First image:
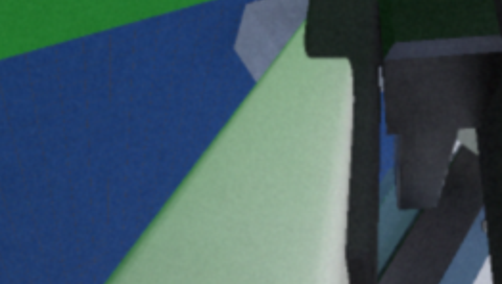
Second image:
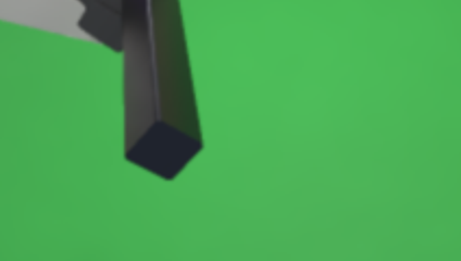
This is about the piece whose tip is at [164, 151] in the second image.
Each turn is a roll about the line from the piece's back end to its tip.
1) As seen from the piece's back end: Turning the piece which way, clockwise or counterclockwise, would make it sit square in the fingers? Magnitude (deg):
5° clockwise

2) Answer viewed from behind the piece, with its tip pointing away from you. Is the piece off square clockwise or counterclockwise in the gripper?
Counterclockwise

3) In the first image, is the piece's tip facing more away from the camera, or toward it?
Away
